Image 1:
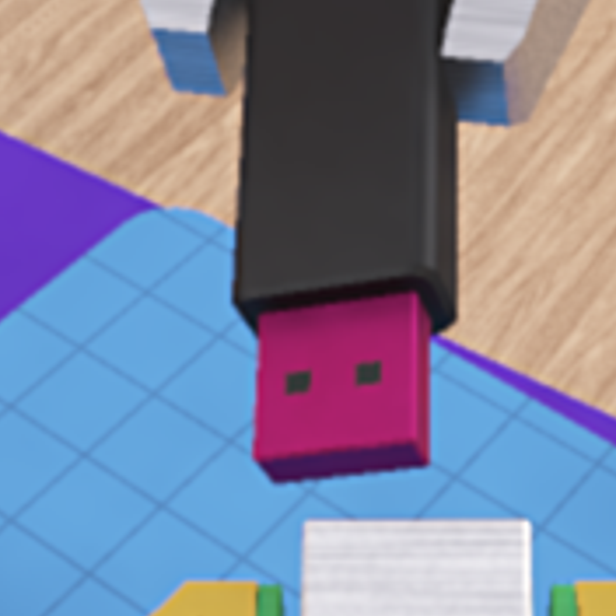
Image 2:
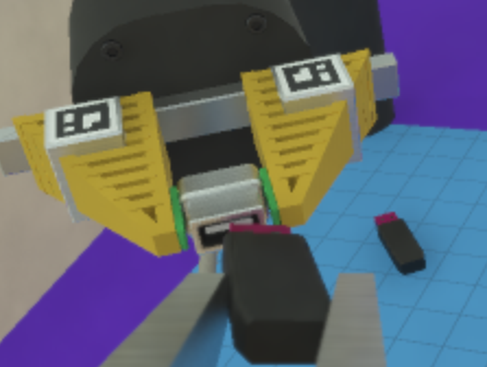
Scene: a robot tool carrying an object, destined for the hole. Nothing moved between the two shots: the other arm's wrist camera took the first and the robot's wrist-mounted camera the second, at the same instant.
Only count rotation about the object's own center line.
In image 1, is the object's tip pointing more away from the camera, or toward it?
toward
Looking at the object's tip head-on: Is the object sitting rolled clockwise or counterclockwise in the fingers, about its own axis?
counterclockwise
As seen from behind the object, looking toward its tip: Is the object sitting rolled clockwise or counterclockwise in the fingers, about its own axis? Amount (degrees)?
clockwise, 7 degrees
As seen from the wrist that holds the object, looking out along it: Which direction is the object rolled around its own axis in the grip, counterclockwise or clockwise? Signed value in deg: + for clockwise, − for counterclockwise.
7
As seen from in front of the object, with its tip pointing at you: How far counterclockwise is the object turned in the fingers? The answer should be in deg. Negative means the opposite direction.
7
